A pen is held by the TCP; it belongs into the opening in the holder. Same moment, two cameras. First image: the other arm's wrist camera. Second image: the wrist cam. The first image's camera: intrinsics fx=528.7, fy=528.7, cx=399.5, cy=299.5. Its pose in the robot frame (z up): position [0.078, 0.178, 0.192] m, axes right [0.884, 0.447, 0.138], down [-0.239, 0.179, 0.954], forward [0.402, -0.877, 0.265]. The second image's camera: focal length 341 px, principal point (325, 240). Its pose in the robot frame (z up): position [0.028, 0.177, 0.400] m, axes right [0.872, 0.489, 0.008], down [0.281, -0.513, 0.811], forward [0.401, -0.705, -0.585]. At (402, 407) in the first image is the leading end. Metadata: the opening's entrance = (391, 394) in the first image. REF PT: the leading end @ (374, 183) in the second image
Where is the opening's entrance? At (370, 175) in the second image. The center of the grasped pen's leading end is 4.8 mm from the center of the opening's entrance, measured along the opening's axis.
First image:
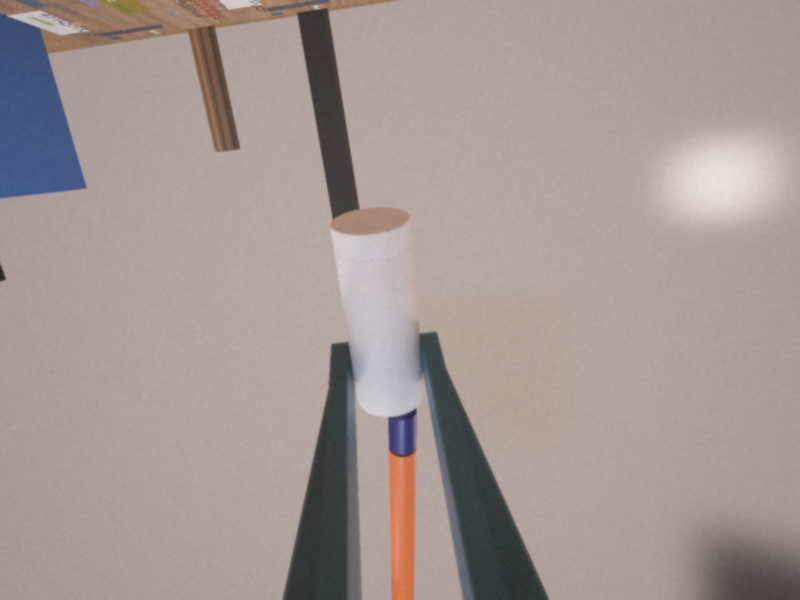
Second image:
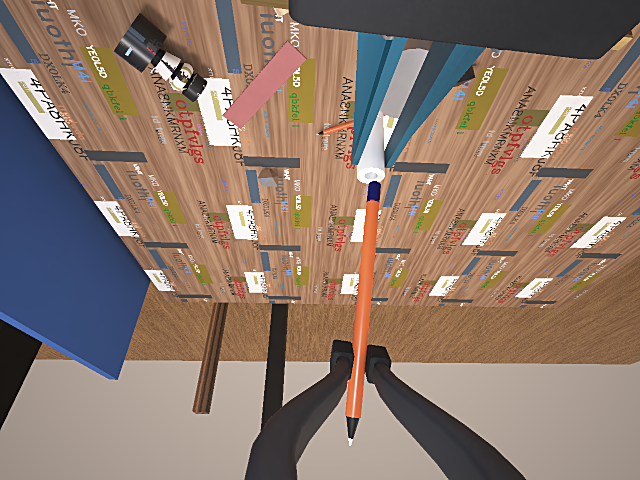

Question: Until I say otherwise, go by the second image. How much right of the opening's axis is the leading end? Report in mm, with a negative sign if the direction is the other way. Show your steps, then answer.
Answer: Leading end at (374, 183), opening at (370, 175)
Gap along the axis ≈ 4.8 mm
Pushed straight in, it lands at (374, 176)
Its miss has a component of 3.9 px right
Scale that way ≈ 1.68 px/mm
Offset = 3.9 / 1.68 = 2.3 mm
So: 2.3
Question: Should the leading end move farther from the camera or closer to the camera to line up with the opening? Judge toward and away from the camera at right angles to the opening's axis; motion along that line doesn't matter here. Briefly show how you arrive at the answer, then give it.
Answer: The second image: leading end at (374, 183), opening at (370, 175)
The first image: leading end at (402, 407), opening at (391, 394)
Let g be the gap along the axis, d the offset away from the second image's camera, and s the offset to the right in the second image
s ≈ 2.3 mm
In the second image it looks 4.4 mm out along the axis: 0.83 g + 0.56 d = 4.4
In the first image it looks 3.6 mm out along the axis: 0.79 g - 0.6 d + 0.14 s = 3.6
Solving: g = 4.8 mm, d = 0.8 mm
So: Closer
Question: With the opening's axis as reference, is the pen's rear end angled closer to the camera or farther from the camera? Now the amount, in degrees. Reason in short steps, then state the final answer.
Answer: If it were straight, the pen would be seen about 57° from end-on
It's seen about 58° from end-on
Its rear end leans 58 - 57 = 1° farther from the camera, so its leading end points closer to the camera
So: Farther, 1°
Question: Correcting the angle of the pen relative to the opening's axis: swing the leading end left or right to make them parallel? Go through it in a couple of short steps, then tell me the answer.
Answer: Leading end at (374, 183)
50 mm back along its center line: (367, 262)
If it were straight, that would be at (375, 262)
The difference has a component of 8.3 px left
At about 1.87 px/mm, that's 8.3 / 1.87 = 4.4 mm
Its rear end leans asin(4.4 / 50) = 5° that way, so its leading end points right
So: Left
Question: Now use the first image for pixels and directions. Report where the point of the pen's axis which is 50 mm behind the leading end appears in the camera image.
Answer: (402, 534)
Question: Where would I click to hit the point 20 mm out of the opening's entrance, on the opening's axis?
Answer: (398, 454)
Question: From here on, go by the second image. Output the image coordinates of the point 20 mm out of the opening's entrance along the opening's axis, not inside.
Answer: (371, 205)
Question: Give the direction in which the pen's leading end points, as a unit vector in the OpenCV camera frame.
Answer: [0.13, -0.92, 0.36]
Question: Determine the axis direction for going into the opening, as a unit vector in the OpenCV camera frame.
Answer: [0.05, -0.92, 0.40]
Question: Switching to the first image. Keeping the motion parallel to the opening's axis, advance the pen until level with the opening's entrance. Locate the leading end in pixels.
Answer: (400, 392)
